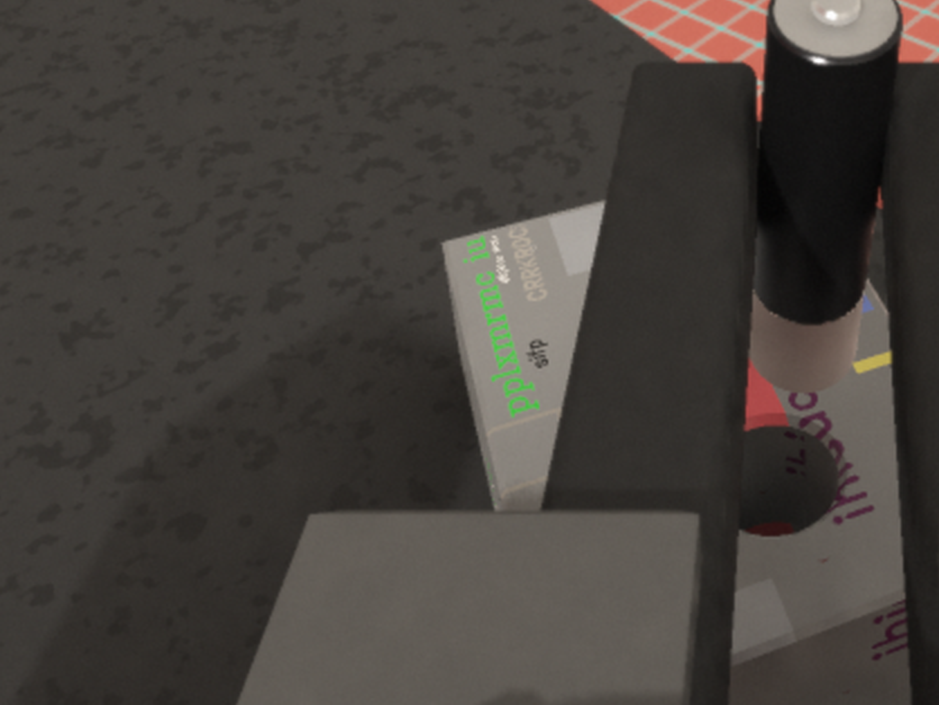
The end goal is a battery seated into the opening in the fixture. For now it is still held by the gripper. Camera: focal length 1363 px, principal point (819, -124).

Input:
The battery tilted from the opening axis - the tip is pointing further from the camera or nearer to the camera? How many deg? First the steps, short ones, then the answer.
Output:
If it were straight, the battery would be seen about 44° from end-on
It's seen about 33° from end-on
Its upper end leans 44 - 33 = 11° nearer to the camera, so its tip points further from the camera
Answer: 11° further
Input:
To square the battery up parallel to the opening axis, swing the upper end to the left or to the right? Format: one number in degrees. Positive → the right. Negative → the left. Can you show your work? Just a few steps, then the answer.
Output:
Tip at (801, 345)
30 mm back along its center line: (823, 135)
If it were straight, that would be at (799, 90)
The difference has a component of 21.7 px to the right
At about 11.85 px/mm, that's 21.7 / 11.85 = 1.8 mm
Its upper end leans asin(1.8 / 30) = 3° that way, so its tip points to the left
Answer: -3
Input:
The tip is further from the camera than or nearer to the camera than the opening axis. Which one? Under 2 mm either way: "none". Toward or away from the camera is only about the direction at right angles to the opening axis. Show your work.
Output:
Tip at (801, 345), opening at (773, 472)
Gap along the axis ≈ 14.2 mm
Pushed straight in, it lands at (802, 448)
Its miss has a component of 23.1 px further from the camera
Scale that way ≈ 8.37 px/mm
Offset = 23.1 / 8.37 = 2.8 mm
Answer: Further
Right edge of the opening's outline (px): (839, 470)
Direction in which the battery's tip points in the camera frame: [-0.07, 0.79, 0.61]
